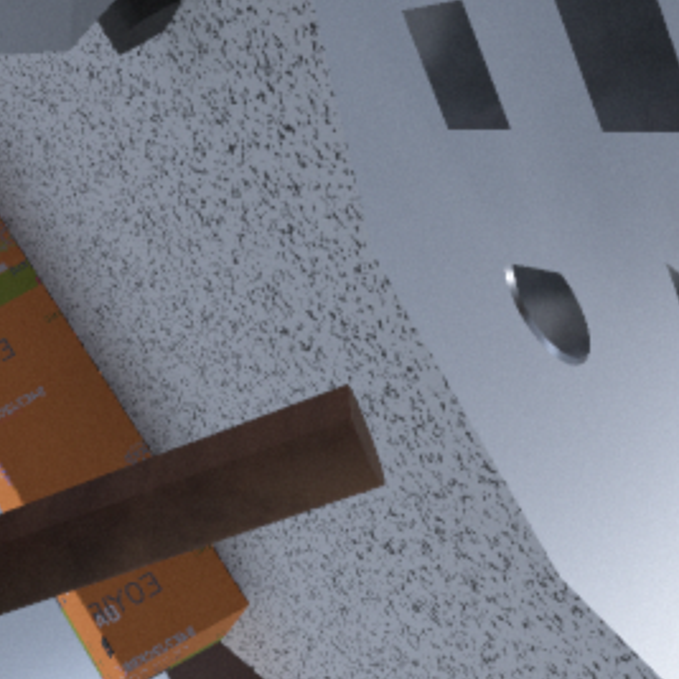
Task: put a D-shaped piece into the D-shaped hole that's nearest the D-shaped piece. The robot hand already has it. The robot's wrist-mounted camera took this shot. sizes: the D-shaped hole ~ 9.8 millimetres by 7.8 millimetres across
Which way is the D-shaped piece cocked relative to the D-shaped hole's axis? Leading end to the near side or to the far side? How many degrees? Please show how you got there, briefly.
If it were straight, the D-shaped piece would be seen about 76° from end-on
It's seen about 96° from end-on
Its back end leans 96 - 76 = 20° to the far side, so its leading end points to the near side
Answer: 20 deg to the near side
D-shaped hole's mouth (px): (546, 304)
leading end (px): (362, 429)
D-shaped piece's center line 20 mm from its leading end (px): (129, 512)
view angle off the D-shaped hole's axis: 68 deg
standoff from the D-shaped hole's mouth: 16.7 mm
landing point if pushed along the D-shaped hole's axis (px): (558, 331)
